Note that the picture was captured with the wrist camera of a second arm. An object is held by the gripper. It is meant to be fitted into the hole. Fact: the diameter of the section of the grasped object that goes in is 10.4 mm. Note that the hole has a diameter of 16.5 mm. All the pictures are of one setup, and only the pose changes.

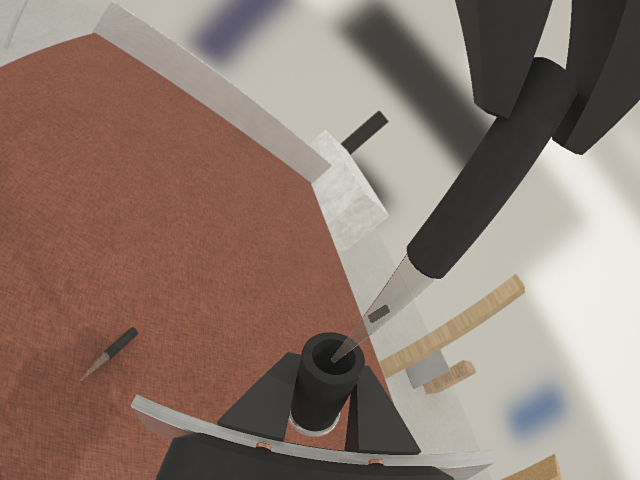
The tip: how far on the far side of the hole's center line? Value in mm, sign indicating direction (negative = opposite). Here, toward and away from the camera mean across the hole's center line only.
-2.0

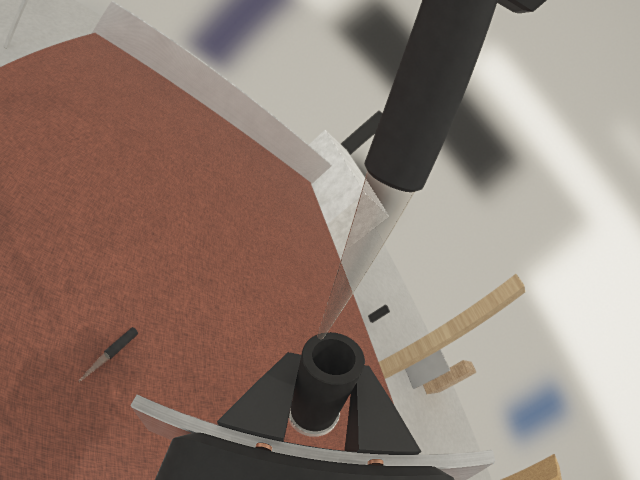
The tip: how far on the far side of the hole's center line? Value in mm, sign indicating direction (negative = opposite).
-8.8

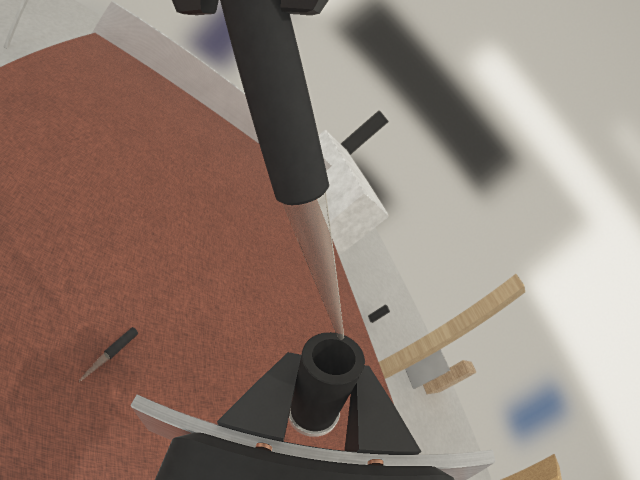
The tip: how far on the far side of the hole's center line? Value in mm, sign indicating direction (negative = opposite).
-1.3

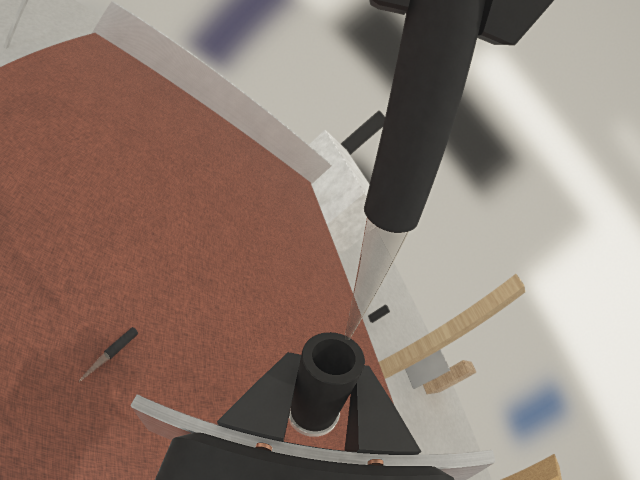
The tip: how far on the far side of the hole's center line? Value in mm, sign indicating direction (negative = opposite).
+2.0

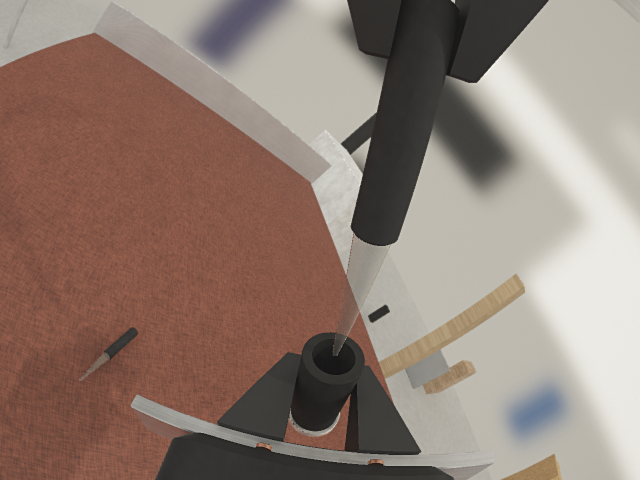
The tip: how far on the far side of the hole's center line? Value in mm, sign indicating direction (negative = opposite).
0.0
